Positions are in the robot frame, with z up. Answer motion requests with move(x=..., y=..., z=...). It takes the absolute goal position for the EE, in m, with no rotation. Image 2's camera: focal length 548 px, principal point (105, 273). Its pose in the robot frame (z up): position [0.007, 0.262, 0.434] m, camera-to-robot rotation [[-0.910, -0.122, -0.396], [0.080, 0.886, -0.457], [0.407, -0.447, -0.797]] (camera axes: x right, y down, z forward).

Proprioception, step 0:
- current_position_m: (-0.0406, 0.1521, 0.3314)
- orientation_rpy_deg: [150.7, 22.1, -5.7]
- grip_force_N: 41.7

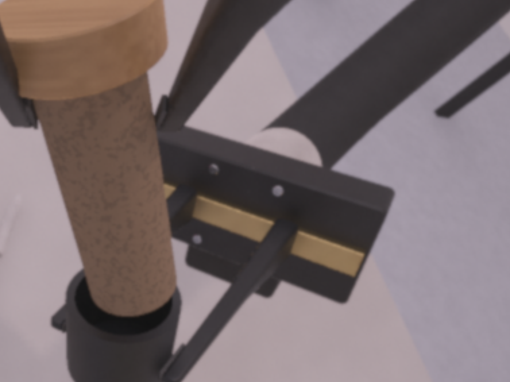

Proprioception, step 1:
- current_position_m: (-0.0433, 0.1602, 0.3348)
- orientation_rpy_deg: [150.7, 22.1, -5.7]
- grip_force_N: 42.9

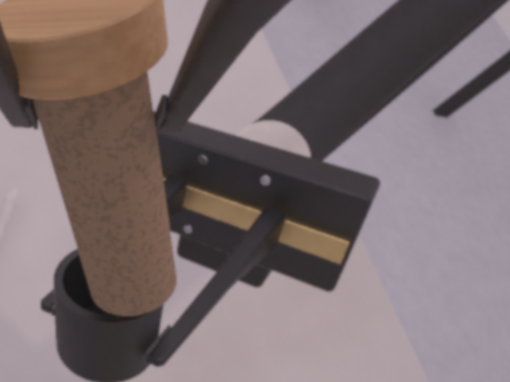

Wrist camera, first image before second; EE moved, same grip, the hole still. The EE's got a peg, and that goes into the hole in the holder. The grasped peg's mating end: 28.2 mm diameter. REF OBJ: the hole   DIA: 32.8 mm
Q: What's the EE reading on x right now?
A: -0.0433
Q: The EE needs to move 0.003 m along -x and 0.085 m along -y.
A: move(x=-0.0463, y=0.0752, z=0.3348)
